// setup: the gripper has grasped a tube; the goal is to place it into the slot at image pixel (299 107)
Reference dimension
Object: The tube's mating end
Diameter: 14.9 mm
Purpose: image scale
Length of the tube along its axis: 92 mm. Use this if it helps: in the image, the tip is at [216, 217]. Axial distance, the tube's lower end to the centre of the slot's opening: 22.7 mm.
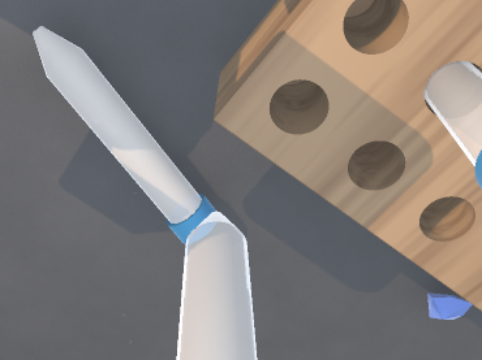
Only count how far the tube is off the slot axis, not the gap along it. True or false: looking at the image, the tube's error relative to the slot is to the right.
False

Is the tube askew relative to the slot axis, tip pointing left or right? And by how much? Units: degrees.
Left, 3°

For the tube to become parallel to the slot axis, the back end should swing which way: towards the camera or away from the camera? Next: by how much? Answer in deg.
Away, 1°

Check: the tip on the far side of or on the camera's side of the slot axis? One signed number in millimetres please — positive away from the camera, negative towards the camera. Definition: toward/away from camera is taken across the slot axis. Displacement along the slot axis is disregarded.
21

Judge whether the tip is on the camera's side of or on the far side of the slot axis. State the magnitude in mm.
Far side, 21 mm

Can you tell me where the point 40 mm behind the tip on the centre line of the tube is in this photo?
[216, 325]

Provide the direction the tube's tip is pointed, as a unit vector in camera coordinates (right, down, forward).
[0.00, -0.47, 0.88]

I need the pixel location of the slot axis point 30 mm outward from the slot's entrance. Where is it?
[308, 157]

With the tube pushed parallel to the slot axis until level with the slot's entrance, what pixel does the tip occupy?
[220, 175]

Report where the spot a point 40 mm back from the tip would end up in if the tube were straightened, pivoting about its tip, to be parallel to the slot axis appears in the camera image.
[205, 327]
